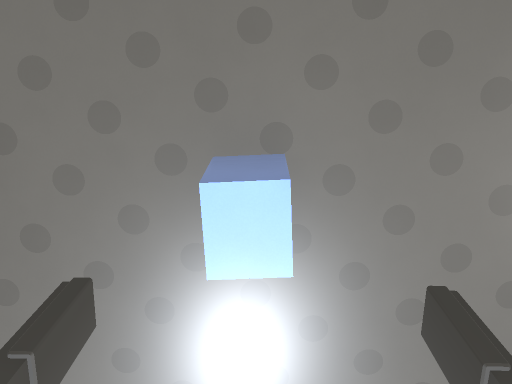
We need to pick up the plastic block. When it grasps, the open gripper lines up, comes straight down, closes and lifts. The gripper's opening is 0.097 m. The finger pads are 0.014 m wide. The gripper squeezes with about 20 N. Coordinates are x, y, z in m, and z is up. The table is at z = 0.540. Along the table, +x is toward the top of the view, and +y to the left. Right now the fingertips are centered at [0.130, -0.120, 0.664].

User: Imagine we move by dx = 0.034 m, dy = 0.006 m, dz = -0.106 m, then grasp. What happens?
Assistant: The fingers miss it, and close on air.

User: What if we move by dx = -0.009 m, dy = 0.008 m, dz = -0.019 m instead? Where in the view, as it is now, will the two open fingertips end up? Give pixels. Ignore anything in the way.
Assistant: [93, 299] and [377, 306]

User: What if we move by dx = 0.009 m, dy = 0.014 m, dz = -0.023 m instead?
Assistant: [74, 246] and [361, 253]
